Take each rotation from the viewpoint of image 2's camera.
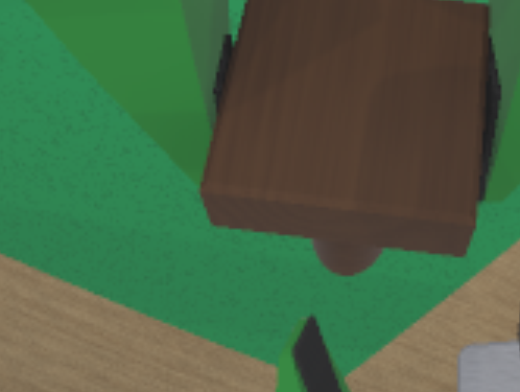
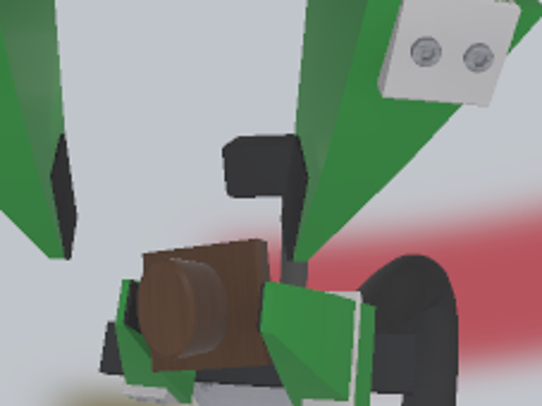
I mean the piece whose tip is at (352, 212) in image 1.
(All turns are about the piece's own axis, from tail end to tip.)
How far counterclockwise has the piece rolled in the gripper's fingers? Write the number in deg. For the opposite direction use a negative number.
7
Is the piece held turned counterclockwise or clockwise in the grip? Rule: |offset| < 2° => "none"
Counterclockwise
